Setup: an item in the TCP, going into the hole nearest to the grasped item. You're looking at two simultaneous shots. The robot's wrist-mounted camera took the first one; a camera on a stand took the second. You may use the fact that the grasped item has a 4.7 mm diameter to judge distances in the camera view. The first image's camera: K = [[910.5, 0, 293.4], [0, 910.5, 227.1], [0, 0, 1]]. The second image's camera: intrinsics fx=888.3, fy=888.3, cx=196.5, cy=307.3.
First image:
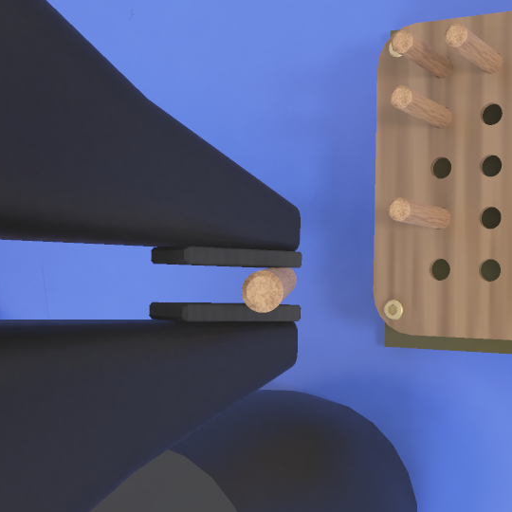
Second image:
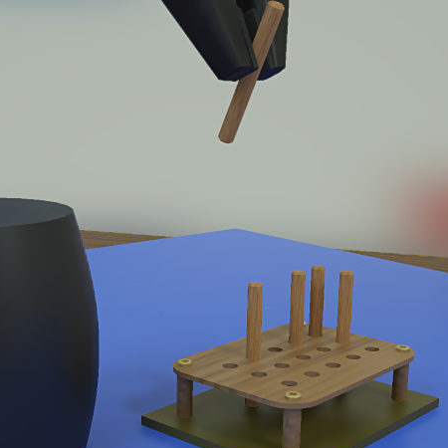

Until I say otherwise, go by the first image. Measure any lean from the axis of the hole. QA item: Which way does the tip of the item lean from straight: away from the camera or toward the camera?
The tip leans 27° away from the camera.
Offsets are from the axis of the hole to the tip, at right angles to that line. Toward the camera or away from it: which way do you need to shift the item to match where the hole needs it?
Toward
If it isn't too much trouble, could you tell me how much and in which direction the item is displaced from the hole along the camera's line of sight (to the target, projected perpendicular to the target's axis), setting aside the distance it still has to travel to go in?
0.6 mm away from the camera
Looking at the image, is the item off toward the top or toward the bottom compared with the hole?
It's off toward the bottom of the image.
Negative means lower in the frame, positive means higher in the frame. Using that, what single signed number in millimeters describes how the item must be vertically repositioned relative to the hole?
+3.5 mm
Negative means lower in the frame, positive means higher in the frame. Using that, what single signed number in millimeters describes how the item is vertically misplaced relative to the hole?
-3.5 mm
